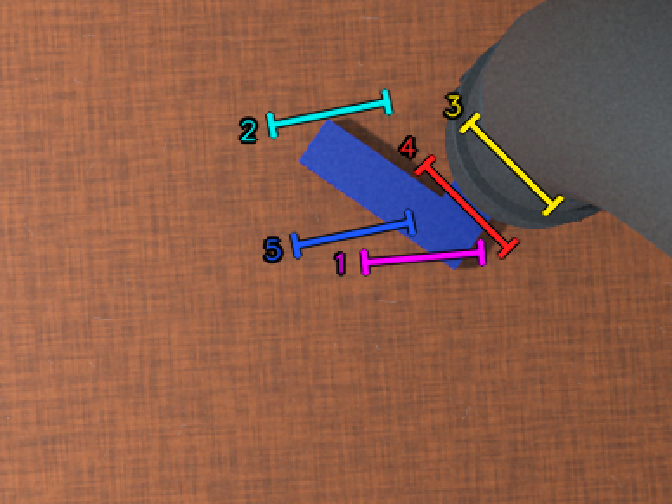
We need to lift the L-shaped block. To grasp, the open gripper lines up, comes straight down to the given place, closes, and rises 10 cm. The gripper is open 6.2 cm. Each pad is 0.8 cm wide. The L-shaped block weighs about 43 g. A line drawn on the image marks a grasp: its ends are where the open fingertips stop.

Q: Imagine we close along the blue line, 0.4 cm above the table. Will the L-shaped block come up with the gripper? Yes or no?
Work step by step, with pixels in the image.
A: Open fingertips: [295, 245] and [410, 222]
Way in: a finger hits the L-shaped block at [409, 216].
Answer: No
